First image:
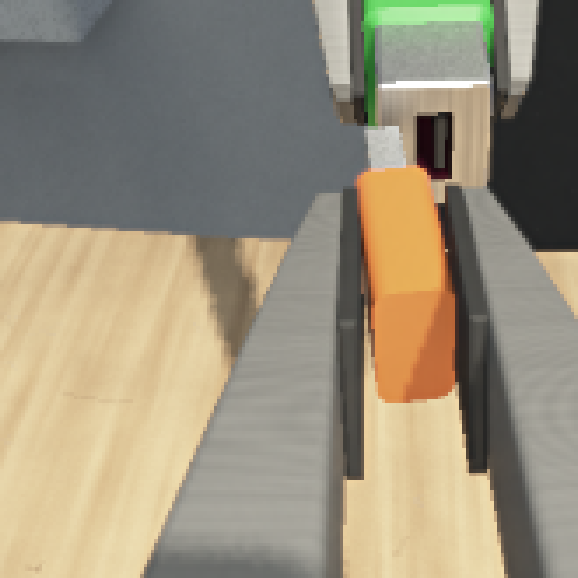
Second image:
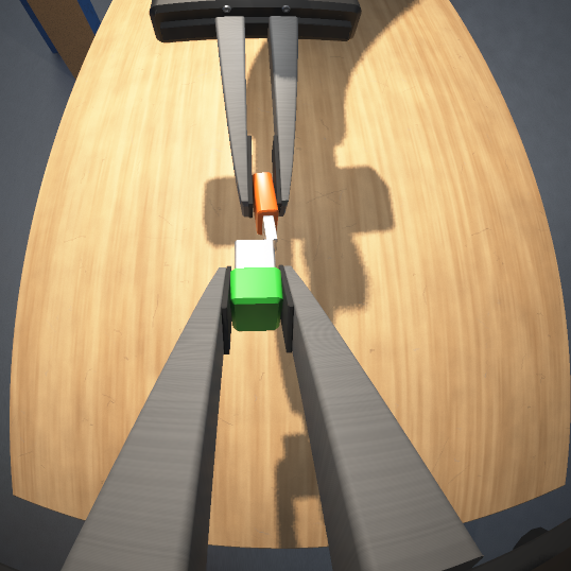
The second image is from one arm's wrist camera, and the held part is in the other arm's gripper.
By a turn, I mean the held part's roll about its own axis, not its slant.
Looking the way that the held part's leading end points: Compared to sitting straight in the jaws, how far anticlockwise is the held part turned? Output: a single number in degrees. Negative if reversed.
0
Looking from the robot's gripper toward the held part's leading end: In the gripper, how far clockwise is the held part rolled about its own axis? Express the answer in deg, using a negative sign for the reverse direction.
0
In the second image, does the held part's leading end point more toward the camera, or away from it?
Toward
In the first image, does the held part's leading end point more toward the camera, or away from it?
Away
